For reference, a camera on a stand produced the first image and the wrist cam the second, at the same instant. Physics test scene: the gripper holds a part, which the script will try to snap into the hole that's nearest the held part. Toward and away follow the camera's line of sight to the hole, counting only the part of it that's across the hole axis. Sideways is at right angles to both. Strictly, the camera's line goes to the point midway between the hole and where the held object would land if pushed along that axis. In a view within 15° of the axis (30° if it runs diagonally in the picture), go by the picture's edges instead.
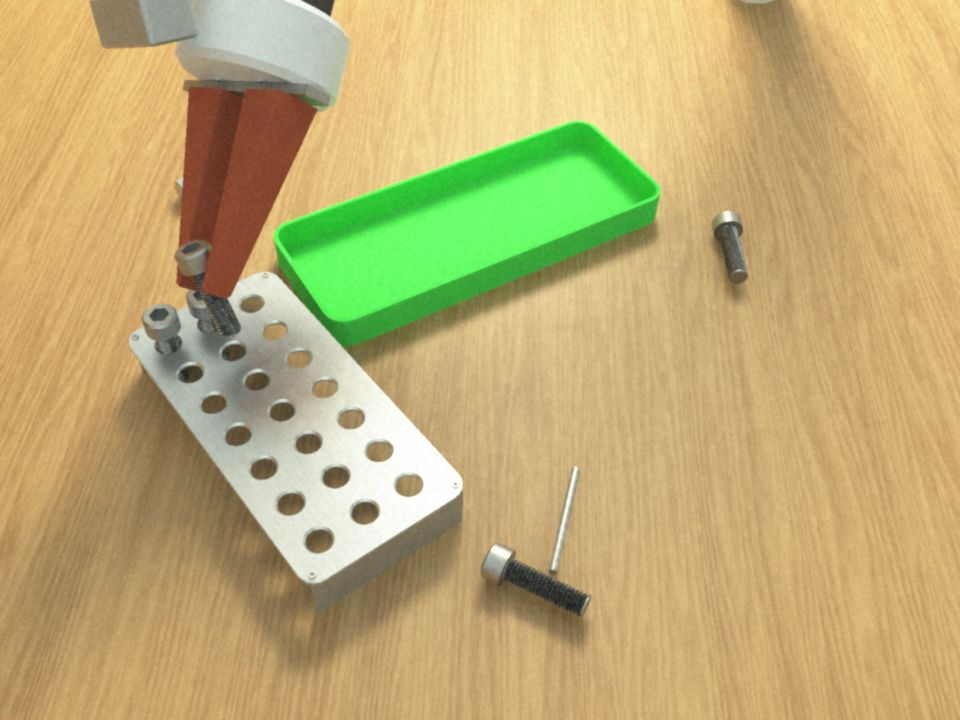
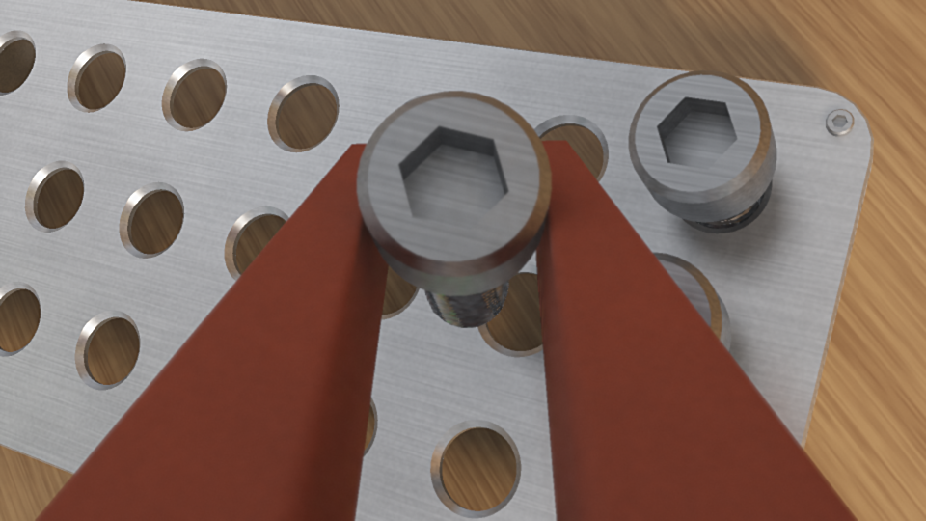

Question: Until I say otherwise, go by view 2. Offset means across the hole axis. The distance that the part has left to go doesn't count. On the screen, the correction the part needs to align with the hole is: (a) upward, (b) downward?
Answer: (a) upward
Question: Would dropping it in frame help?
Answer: No
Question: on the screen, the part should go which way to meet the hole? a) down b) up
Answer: b
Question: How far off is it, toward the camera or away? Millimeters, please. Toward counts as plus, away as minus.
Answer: -2 mm
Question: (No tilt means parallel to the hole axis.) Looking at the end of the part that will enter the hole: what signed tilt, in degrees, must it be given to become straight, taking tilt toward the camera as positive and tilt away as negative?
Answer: 18°
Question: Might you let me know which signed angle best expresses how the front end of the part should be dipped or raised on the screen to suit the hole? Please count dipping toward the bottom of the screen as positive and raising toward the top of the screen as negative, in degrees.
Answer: -9°
